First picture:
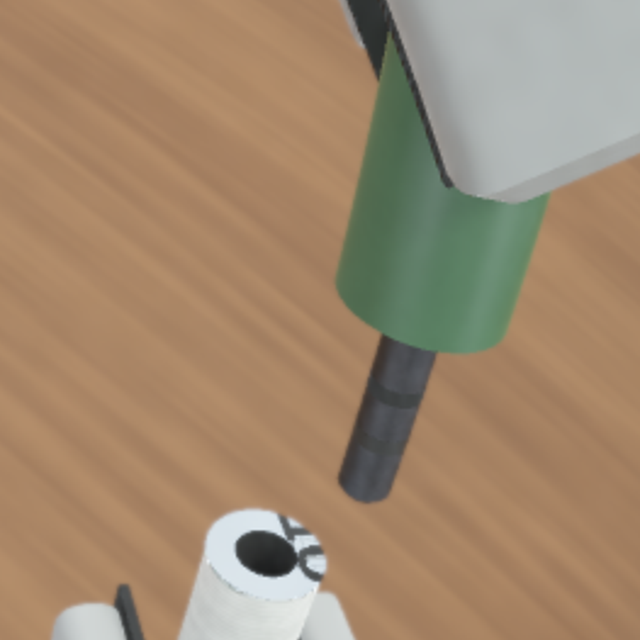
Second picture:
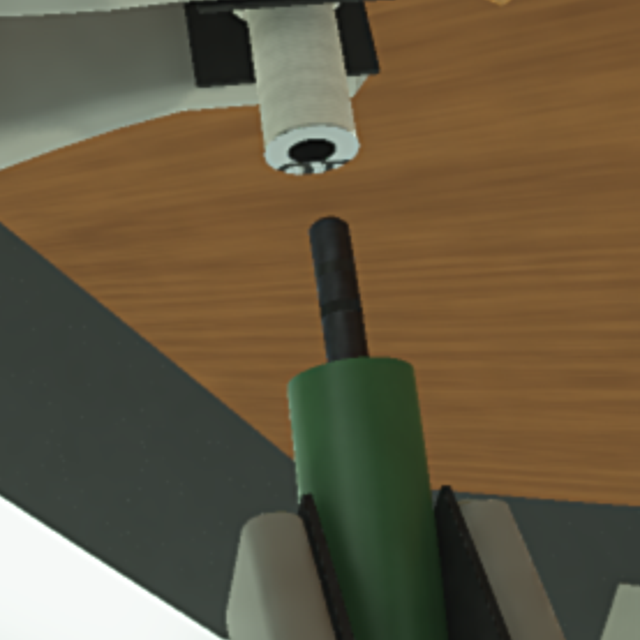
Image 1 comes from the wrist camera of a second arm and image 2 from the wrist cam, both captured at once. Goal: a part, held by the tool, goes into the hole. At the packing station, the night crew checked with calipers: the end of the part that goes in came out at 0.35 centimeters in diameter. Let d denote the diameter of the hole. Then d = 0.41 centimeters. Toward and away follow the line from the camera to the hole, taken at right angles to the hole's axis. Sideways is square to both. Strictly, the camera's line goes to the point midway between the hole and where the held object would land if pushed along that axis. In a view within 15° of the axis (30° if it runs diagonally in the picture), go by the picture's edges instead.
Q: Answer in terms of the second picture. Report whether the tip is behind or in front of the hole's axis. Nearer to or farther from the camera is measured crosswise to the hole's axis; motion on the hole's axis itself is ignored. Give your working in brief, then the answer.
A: The second picture: tip at (327, 222), hole at (311, 150)
The first picture: tip at (361, 490), hole at (266, 553)
Let g be the gap along the axis, d the offset away from the second picture's camera, and s the offset to the right in the second picture
s ≈ 0.5 mm
In the second picture it looks 6.2 mm out along the axis: 0.87 g + 0.49 d = 6.2
In the first picture it looks 4.6 mm across the axis (right is positive): 0.77 d - 0.63 s = 4.6
Solving: g = 3.5 mm, d = 6.4 mm
Answer: Behind
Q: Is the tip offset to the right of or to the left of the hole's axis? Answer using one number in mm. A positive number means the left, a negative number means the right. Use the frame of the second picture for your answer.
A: -0.5
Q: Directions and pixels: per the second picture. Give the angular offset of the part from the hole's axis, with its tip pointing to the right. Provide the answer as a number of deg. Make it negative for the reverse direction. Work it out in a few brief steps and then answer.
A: Tip at (327, 222)
30 mm back along its center line: (374, 576)
If it were straight, that would be at (364, 577)
The difference has a component of 9.2 px to the right
At about 12.94 px/mm, that's 9.2 / 12.94 = 0.7 mm
Its rear end leans asin(0.7 / 30) = 1° that way, so its tip points to the left
Answer: -1
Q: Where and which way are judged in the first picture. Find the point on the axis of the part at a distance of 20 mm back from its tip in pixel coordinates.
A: (448, 205)
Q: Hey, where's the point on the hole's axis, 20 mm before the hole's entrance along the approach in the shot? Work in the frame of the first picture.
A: (347, 281)
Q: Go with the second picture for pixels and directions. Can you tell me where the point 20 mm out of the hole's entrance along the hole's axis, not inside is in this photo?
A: (341, 384)
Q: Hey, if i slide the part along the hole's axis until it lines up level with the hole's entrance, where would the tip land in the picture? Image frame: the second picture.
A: (322, 185)
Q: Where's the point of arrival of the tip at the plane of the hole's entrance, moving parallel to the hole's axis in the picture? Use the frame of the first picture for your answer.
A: (346, 531)
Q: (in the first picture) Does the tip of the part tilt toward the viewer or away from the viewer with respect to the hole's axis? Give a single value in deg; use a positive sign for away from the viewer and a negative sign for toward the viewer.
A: -1
